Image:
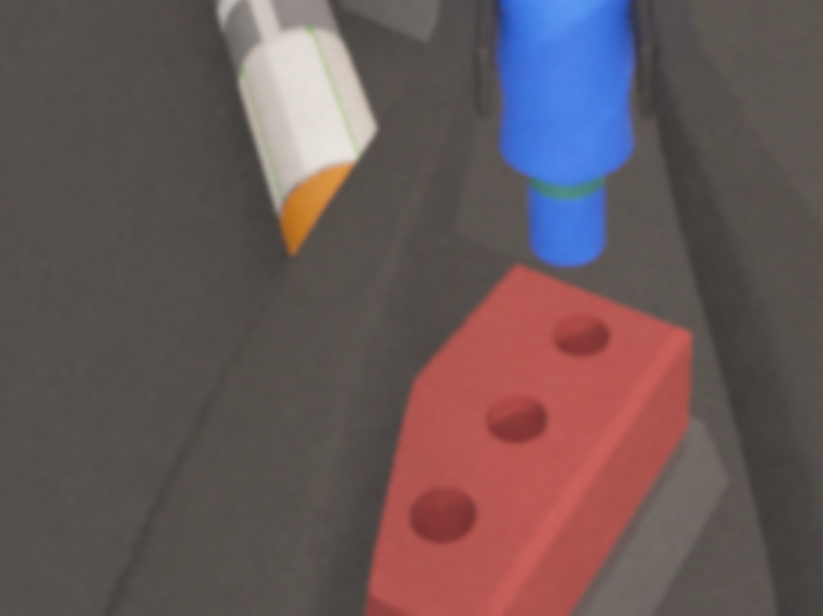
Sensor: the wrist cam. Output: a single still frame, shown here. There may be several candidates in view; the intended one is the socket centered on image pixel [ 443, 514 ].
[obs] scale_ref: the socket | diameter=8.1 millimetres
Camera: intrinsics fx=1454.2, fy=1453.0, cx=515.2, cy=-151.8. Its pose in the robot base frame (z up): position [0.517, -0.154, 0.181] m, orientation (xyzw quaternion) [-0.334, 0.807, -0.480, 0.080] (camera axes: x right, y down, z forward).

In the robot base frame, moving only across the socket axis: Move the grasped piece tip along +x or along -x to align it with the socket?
+x
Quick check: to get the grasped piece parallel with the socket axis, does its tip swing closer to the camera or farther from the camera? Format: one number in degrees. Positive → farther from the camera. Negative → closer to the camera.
2
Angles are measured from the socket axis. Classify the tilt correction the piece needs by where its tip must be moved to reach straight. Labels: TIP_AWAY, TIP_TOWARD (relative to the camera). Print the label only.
TIP_AWAY
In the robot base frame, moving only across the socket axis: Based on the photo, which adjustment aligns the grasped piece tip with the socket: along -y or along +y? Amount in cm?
+y, 0.8 cm
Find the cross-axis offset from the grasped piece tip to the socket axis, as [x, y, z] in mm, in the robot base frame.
[12.7, 7.5, -3.5]
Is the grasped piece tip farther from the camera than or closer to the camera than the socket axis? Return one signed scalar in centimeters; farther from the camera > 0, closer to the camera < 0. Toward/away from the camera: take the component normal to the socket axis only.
-0.3
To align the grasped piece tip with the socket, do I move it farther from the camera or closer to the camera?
farther
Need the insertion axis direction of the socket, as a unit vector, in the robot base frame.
[-0.25, -0.03, -0.97]
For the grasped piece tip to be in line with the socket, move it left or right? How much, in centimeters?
left, 1.5 cm
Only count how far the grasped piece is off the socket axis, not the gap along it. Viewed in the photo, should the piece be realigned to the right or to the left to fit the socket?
Left
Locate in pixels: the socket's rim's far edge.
(443, 486)
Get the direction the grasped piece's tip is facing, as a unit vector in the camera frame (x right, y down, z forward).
[0.02, 0.92, 0.38]
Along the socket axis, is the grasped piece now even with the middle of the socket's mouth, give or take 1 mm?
no
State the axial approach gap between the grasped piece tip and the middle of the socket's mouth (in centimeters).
4.2 cm
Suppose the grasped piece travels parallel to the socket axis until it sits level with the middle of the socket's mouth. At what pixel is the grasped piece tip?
(570, 528)
